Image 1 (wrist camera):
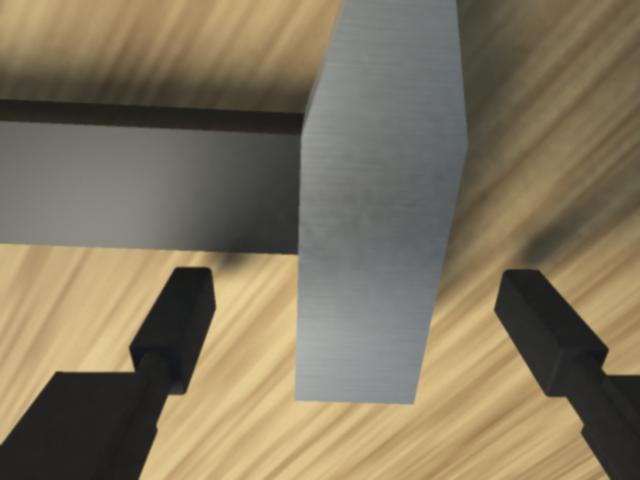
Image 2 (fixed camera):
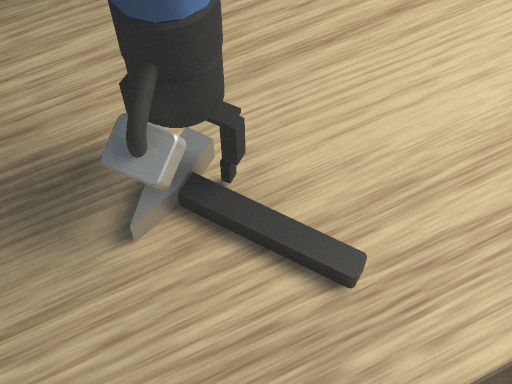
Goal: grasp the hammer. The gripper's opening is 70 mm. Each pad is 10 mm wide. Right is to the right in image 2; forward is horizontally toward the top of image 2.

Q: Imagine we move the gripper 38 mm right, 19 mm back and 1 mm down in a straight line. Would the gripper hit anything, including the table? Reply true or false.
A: true
